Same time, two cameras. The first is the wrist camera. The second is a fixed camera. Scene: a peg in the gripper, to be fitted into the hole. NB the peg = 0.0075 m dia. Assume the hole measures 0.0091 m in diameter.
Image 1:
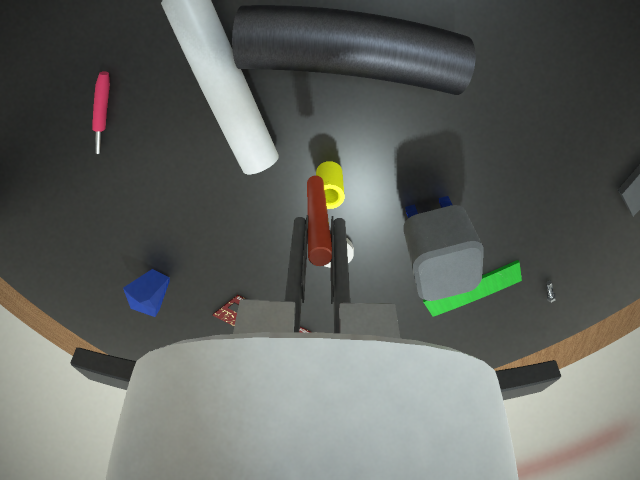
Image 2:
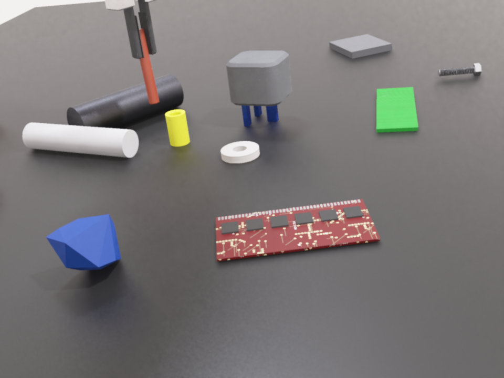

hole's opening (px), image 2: (175, 113)
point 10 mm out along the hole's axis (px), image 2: (172, 100)
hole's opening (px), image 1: (329, 197)
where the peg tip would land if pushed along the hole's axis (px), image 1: (315, 173)
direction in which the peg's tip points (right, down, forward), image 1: [-0.04, -0.57, 0.82]
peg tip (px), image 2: (154, 103)
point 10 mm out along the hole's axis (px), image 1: (329, 209)
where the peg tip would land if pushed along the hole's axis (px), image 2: (156, 113)

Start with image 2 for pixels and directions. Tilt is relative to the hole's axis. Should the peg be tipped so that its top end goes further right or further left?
right

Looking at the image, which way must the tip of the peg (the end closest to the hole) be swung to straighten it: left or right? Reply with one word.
left
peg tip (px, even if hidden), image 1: (315, 182)
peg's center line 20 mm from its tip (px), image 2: (148, 76)
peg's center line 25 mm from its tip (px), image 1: (317, 209)

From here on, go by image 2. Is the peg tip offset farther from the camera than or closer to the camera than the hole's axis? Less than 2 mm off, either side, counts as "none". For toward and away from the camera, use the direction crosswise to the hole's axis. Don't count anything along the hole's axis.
farther

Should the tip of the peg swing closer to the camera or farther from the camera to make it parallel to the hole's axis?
farther

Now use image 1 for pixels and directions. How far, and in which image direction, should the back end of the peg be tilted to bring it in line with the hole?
3° to the left

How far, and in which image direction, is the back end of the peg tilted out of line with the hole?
3° to the right
